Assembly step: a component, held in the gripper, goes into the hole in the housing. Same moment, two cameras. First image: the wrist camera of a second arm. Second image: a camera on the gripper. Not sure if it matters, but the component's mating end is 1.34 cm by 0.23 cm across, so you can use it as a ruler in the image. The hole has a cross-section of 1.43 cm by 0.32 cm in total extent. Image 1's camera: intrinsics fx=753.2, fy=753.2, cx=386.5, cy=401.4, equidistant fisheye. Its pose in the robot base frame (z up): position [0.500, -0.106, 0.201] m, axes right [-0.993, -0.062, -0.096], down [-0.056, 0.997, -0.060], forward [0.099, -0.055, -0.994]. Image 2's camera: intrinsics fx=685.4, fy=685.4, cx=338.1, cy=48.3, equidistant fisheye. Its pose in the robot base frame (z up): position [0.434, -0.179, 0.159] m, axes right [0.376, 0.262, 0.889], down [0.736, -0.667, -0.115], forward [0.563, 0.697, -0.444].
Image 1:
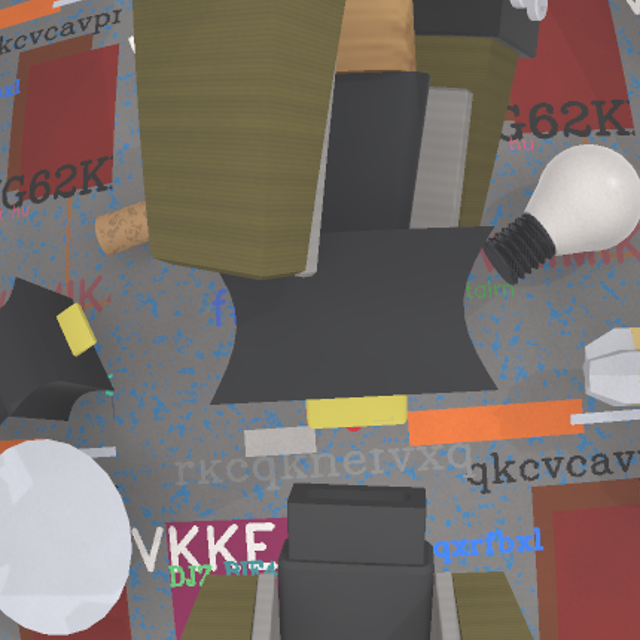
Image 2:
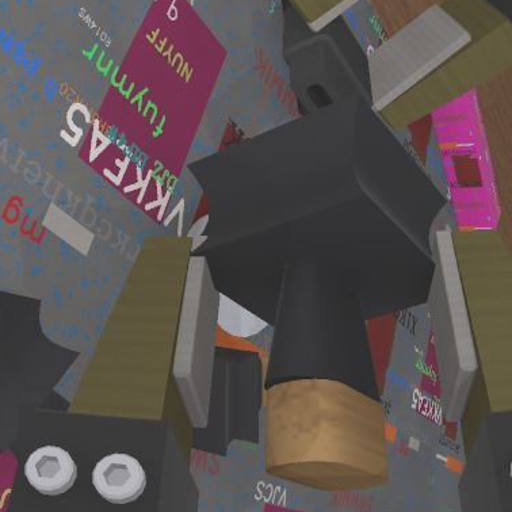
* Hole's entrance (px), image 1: [357, 495]
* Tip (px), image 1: [357, 424]
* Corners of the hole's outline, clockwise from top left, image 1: [306, 488], [410, 492], [410, 501], [303, 497]
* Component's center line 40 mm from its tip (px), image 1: [342, 120]
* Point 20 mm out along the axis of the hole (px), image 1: [360, 348]
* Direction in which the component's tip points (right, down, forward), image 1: [0.04, 0.97, 0.23]
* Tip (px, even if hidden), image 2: [320, 152]
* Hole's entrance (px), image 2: [330, 111]
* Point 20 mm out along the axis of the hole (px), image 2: [333, 193]
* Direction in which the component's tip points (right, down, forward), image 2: [-0.03, -0.66, 0.75]
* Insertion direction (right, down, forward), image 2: [-0.04, -0.60, 0.80]
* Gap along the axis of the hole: 9 mm
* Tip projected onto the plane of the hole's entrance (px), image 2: [320, 117]
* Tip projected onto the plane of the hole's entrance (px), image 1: [356, 488]
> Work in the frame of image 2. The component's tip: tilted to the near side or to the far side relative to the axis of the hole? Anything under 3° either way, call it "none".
Near side
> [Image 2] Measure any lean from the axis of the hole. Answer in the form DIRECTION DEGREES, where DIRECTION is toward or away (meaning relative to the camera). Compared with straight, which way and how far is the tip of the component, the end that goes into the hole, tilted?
toward 4.8
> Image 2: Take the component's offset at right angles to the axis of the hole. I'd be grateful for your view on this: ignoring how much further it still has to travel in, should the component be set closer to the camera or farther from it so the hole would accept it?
closer
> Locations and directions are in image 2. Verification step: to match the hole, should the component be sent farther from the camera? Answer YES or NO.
NO
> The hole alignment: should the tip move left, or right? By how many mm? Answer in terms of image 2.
Right, 2 mm
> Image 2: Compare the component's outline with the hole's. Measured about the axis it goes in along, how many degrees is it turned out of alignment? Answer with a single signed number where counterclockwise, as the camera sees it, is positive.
+3.3 degrees
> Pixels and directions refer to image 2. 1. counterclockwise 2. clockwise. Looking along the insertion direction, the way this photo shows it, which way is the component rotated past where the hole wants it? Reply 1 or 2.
1
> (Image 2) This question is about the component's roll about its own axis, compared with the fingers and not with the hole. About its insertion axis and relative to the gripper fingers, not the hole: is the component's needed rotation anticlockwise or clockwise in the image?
clockwise
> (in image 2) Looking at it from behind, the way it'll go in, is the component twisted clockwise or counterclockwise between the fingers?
counterclockwise
